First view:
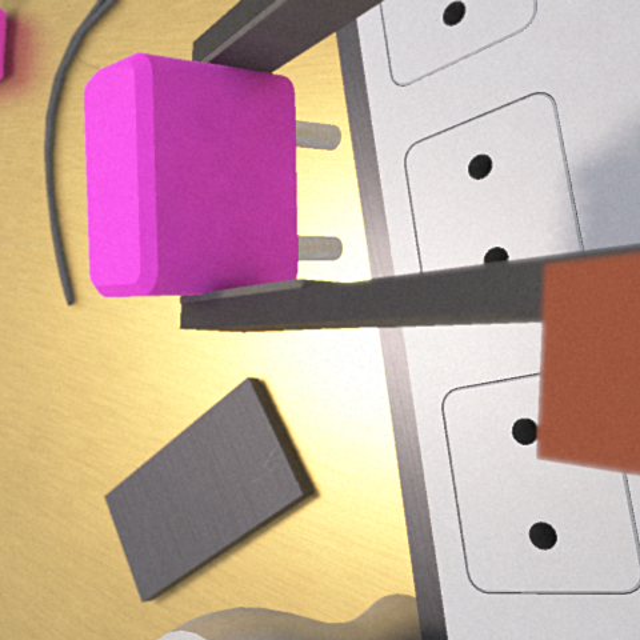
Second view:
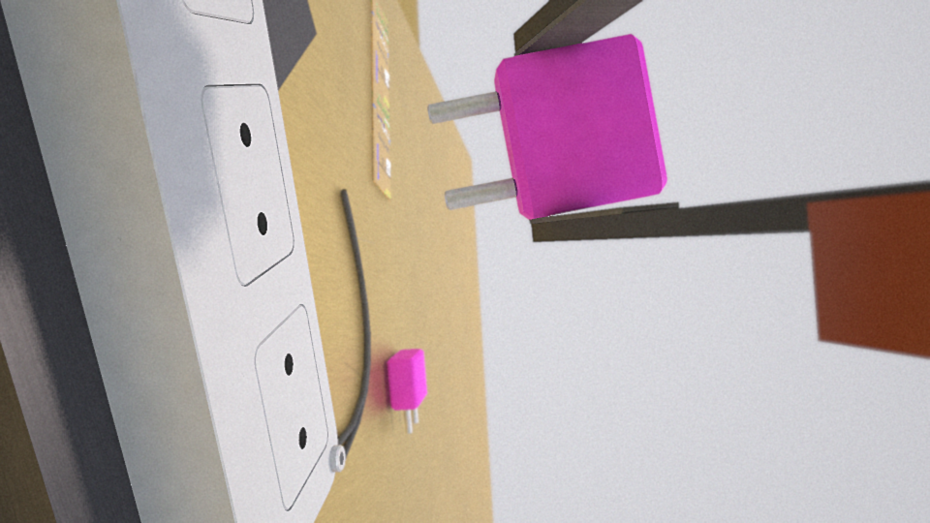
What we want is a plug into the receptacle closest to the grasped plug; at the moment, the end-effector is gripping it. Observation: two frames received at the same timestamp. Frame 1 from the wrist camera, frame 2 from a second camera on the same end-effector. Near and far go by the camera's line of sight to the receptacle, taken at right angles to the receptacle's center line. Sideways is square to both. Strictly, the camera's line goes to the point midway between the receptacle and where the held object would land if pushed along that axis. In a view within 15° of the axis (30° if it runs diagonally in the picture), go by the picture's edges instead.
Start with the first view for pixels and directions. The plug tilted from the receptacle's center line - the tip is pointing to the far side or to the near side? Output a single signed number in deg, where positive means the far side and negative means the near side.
-4

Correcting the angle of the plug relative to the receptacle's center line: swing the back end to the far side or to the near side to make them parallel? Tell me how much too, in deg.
4° to the near side

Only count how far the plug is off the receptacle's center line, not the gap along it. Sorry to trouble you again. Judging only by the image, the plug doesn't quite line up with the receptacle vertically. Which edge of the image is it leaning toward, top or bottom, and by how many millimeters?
Bottom, 5 mm

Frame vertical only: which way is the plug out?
Toward the bottom

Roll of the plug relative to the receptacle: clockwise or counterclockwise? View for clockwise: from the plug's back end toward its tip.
Clockwise

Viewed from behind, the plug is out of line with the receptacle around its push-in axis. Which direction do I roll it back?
Counterclockwise

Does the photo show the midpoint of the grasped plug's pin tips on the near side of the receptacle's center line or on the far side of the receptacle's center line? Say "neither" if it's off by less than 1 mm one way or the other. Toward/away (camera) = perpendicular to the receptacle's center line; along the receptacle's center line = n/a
Far side

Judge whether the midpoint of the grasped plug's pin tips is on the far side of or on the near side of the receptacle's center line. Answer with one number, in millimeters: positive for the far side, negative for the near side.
7

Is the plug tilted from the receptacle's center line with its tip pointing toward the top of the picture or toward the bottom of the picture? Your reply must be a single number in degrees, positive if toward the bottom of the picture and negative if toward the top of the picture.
-9

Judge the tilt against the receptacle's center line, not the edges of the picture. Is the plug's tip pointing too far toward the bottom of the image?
No
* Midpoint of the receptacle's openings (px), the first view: (488, 212)
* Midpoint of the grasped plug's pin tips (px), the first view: (335, 193)
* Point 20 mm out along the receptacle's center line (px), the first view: (433, 195)
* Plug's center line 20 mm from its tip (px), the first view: (247, 187)
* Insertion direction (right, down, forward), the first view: [0.76, 0.06, 0.64]
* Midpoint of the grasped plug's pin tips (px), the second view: (437, 157)
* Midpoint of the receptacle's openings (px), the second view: (254, 180)
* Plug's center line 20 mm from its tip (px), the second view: (527, 140)
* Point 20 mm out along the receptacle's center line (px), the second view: (345, 171)
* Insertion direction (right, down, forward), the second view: [-0.99, 0.07, 0.12]
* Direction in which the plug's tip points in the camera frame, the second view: [-0.98, 0.19, 0.00]
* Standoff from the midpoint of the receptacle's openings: 38 mm
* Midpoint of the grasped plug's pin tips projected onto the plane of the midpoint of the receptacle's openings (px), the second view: (268, 173)
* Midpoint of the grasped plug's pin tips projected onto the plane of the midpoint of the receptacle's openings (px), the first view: (450, 226)

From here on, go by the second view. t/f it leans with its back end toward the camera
false

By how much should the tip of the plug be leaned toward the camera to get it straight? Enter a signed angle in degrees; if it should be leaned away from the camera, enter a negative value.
-8°

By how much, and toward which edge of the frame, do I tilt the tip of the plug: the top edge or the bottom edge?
6° toward the top edge
